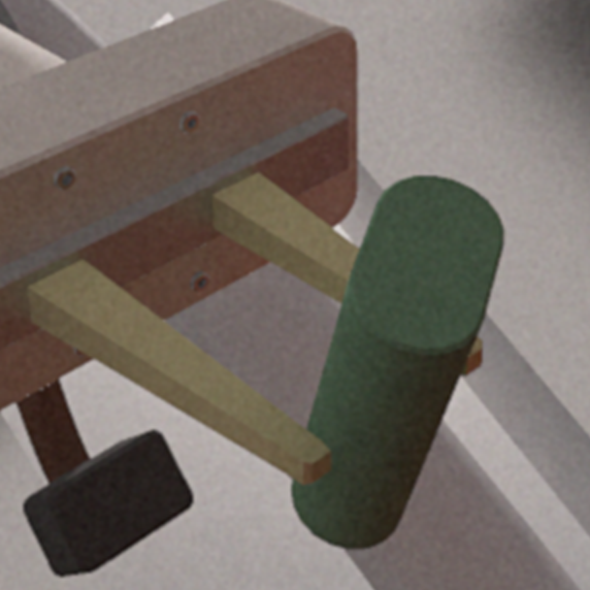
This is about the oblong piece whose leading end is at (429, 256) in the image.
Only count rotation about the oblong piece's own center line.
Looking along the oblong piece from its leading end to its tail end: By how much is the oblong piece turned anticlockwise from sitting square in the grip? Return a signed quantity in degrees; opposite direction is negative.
31
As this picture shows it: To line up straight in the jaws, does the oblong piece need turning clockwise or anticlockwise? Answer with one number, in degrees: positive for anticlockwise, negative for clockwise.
-31
